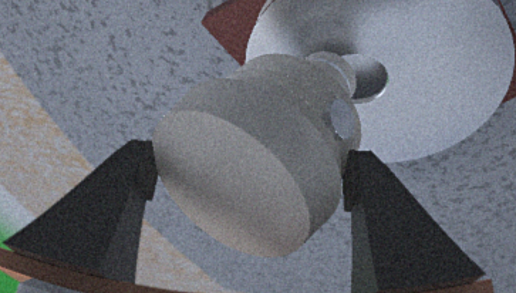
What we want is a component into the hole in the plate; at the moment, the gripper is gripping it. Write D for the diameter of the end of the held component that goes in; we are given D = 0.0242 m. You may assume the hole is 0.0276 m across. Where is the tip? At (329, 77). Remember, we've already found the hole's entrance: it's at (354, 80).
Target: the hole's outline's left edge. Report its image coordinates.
(322, 77)

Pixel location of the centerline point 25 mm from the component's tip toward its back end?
(301, 108)

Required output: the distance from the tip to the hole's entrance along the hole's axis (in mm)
5.1

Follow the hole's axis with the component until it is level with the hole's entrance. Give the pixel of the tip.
(330, 69)

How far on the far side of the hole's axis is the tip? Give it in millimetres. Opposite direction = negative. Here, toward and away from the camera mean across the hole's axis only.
-5.2

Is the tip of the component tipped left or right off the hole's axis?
right

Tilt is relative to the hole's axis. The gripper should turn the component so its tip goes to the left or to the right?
So the tip goes to the left.

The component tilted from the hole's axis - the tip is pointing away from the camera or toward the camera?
away

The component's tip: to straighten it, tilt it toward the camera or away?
Toward, by 12.0°.
